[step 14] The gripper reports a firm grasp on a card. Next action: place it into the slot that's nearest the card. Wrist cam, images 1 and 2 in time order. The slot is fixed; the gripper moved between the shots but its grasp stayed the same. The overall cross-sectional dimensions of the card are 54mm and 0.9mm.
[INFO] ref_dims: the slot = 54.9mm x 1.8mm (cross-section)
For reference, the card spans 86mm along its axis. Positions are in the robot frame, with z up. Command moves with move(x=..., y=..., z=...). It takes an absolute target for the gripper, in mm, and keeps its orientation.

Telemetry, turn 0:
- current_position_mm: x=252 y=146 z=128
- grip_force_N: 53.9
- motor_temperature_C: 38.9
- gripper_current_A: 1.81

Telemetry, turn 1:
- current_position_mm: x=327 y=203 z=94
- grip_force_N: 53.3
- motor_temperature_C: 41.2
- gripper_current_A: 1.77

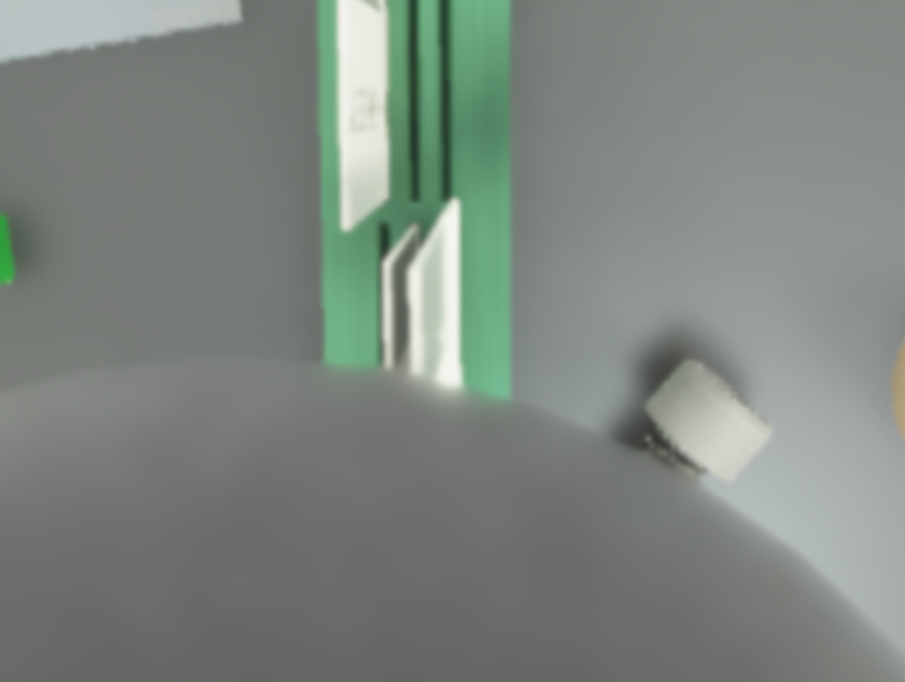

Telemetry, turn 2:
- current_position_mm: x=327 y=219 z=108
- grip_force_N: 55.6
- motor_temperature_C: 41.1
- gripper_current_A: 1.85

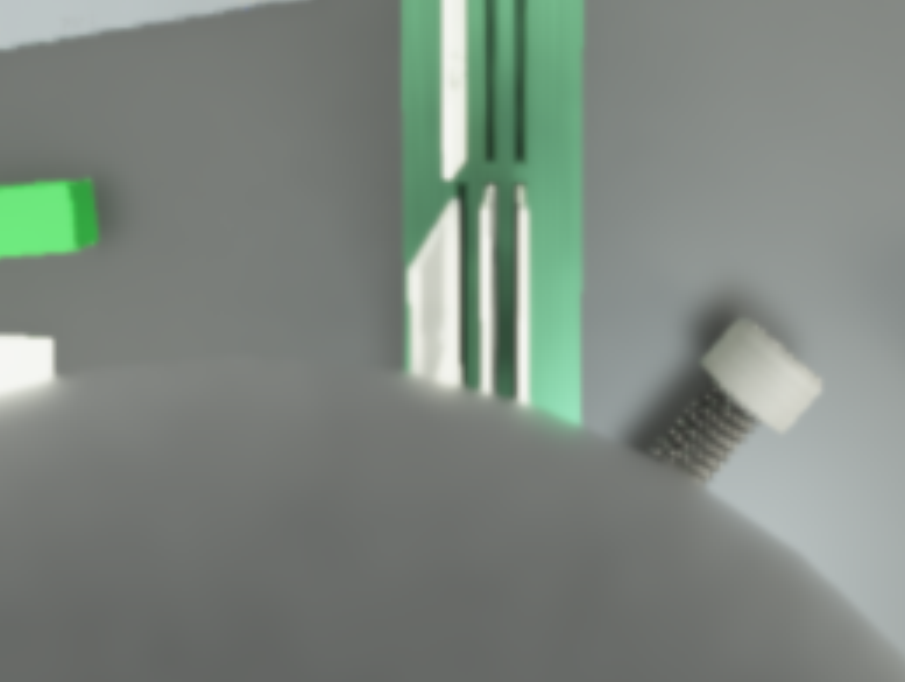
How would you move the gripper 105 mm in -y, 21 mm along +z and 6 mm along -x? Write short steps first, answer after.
Now at x=327 y=219 z=108
Move by x=-6 y=-105 z=21
x: 327 - 6 = 321
y: 219 - 105 = 114
z: 108 + 21 = 129
So: move(x=321, y=114, z=129)
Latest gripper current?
1.85 A
